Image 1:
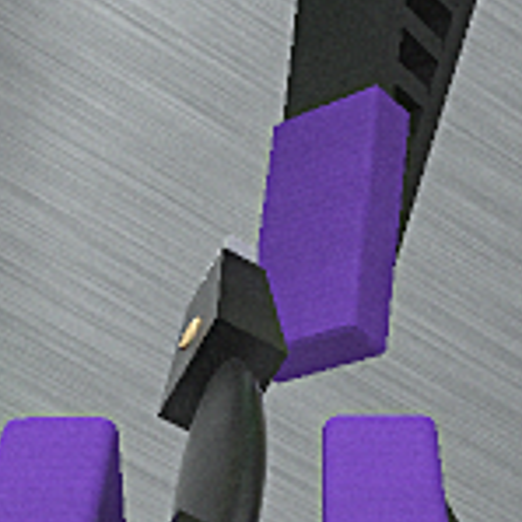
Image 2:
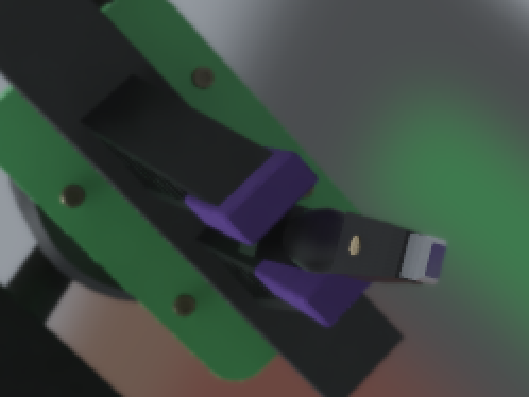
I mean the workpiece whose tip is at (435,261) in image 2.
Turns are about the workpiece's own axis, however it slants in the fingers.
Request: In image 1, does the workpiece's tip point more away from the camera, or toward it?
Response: away
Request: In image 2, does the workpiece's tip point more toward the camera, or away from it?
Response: toward
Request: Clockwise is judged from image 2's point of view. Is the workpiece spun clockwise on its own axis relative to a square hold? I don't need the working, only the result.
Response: no
